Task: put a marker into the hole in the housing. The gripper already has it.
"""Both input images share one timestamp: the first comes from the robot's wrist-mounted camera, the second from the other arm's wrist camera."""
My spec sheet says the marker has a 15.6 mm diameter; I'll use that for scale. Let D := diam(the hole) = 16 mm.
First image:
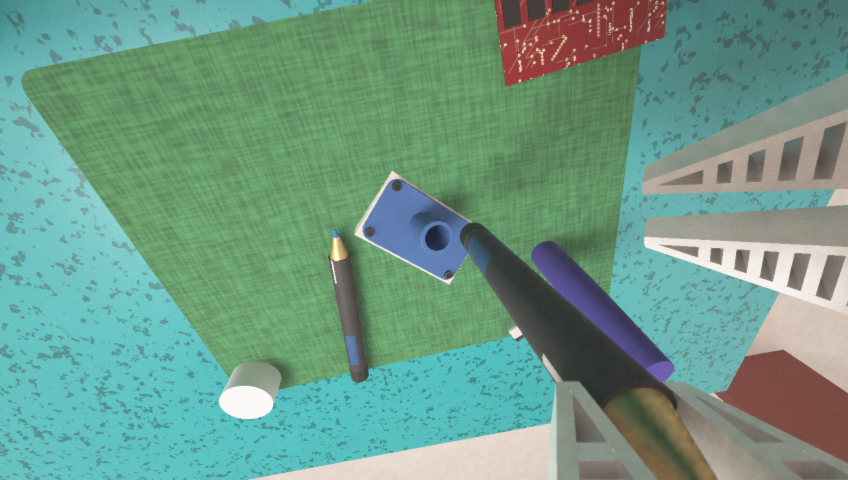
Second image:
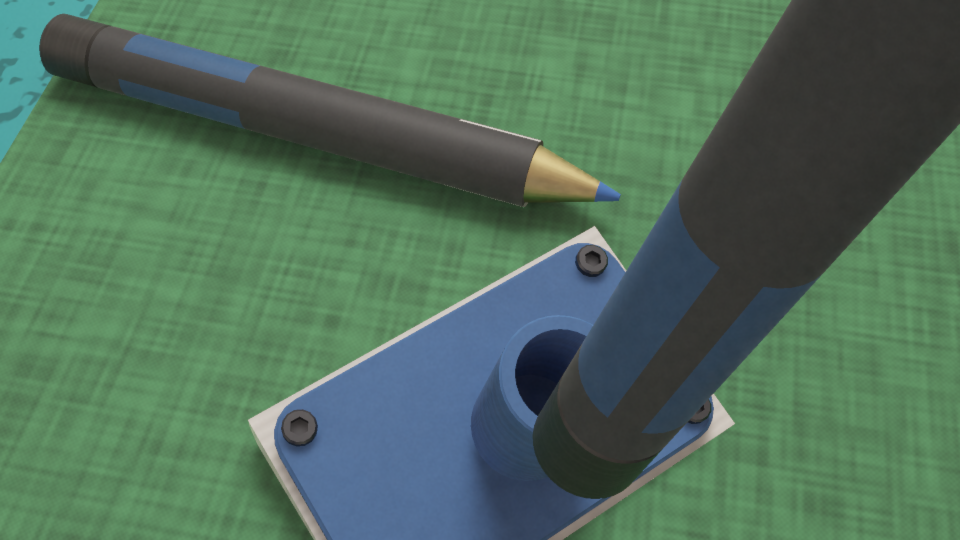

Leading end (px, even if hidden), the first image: (473, 235)
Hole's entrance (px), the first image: (437, 238)
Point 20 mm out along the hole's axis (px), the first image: (449, 246)
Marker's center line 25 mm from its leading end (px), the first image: (484, 248)
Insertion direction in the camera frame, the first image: [-0.27, -0.24, 0.93]
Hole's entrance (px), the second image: (564, 376)
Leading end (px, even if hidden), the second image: (585, 447)
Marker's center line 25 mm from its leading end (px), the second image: (647, 364)
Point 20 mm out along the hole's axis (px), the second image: (595, 337)
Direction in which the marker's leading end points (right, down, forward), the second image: [-0.21, 0.53, 0.82]
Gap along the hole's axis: 18.4 mm
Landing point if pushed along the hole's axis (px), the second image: (557, 472)
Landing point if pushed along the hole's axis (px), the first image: (460, 228)

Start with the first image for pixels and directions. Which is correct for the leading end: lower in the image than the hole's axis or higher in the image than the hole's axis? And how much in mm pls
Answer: 4.9 mm higher

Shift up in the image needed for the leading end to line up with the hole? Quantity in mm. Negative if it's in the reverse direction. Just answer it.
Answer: -4.9

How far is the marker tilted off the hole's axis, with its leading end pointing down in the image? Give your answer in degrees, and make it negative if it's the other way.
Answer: -1

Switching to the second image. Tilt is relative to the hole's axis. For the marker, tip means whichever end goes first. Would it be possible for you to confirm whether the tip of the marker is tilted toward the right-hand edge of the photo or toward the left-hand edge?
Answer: It is tilted toward the left-hand edge.

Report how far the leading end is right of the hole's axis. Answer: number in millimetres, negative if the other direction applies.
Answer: -1.6

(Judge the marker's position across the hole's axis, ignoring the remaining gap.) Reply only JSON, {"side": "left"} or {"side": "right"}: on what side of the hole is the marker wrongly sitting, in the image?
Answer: {"side": "left"}
